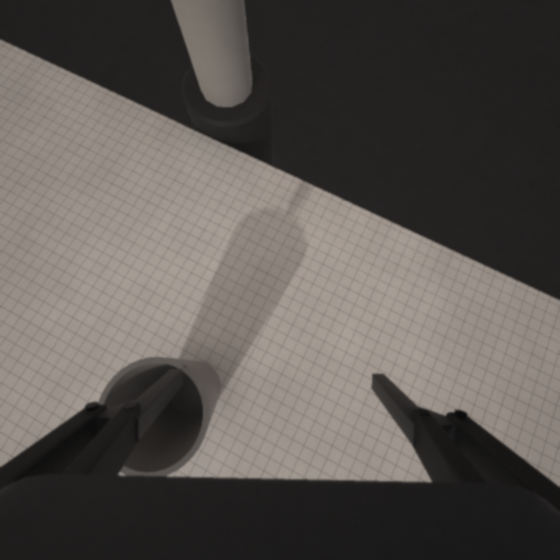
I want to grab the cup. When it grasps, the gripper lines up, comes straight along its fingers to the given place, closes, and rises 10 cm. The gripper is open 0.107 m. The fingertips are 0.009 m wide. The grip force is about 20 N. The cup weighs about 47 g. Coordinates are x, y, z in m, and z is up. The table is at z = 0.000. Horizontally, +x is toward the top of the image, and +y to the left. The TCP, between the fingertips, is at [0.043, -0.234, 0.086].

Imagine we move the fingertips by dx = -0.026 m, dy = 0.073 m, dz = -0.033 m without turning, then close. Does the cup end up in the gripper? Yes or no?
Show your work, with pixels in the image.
Open fingertips: [86, 410] and [248, 413]
Their height above the table: 0.053 m
Way in: clear.
The fingers overlap it by 0.028 m from their tips.
Width at the pads: 0.061 m
Once gripped, the pads press on it about 20° from head-on.
Weight: about 47 g
Center of mass: [178, 398]
The pads can hold that.
Answer: Yes

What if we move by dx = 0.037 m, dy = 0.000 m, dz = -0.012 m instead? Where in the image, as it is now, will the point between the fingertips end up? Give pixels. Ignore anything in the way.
[277, 314]

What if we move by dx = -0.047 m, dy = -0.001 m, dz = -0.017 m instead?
[278, 457]

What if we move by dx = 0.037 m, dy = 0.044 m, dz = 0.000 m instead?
[203, 313]
